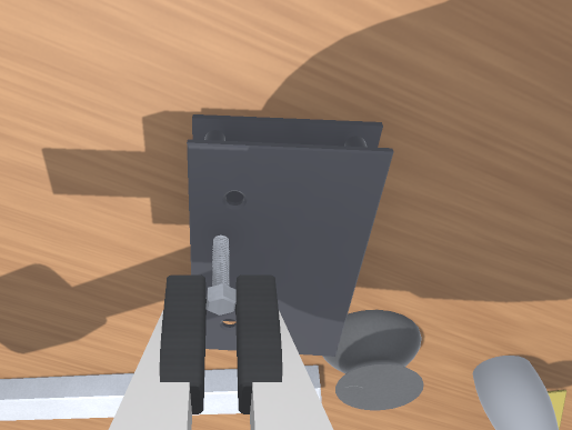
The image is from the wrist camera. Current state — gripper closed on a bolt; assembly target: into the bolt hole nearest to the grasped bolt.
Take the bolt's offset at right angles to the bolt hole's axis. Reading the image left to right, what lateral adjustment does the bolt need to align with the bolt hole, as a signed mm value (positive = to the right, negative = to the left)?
+2.6 mm
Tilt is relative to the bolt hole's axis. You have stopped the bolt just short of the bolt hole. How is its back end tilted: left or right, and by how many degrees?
Right, 3°
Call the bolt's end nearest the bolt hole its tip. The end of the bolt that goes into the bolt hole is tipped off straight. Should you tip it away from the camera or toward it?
away
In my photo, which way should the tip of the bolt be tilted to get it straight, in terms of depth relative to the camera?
Away from the camera
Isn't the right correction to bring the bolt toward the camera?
Yes
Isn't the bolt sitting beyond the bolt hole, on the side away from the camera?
Yes
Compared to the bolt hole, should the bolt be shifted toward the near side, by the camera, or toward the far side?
Toward the near side, 11.7 mm.
